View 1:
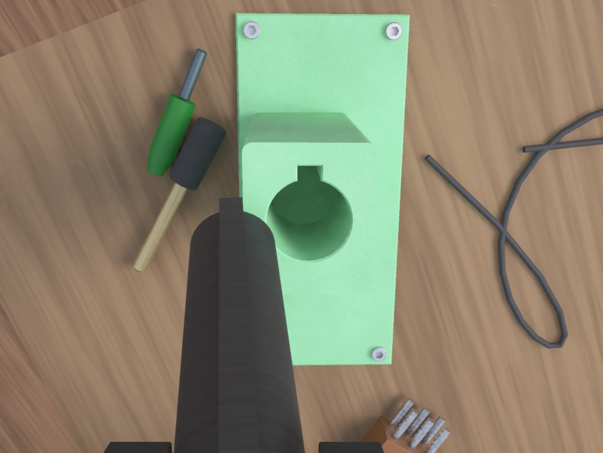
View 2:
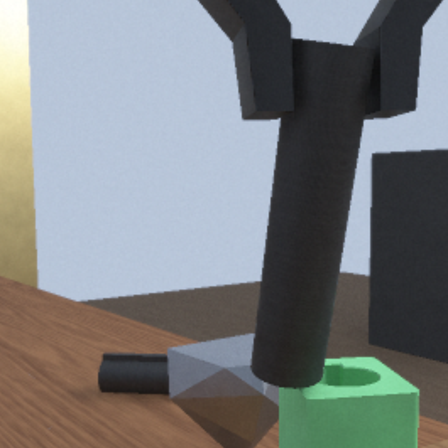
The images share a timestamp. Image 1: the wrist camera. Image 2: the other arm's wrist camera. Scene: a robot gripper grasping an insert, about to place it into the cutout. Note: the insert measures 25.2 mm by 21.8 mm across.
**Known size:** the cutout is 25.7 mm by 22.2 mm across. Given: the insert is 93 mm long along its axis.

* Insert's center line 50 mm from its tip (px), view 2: [309, 208]
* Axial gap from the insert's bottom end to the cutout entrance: 4.6 mm
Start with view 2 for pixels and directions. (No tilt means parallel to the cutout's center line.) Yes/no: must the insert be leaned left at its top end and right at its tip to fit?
yes
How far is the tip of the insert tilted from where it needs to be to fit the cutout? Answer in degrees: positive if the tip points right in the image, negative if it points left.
-8°
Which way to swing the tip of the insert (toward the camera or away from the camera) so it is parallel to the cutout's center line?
Toward
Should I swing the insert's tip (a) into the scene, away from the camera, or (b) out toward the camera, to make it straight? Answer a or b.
b
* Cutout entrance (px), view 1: [308, 221]
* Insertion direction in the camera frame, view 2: [0.00, 0.99, 0.11]
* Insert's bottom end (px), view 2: [286, 370]
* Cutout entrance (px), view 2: [343, 375]
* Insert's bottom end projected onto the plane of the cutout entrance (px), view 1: [234, 242]
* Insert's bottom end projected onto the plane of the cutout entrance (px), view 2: [286, 384]
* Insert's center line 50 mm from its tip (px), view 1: [237, 384]
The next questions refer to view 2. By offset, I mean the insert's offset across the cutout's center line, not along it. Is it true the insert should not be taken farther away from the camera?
No
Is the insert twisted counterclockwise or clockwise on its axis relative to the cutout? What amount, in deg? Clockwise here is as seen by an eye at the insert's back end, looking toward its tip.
0°
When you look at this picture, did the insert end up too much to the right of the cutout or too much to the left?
left
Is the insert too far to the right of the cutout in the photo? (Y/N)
N
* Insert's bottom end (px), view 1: [233, 247]
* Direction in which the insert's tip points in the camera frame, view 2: [-0.12, 0.94, 0.31]
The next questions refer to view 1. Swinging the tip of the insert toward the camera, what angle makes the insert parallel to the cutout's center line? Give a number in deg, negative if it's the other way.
-13
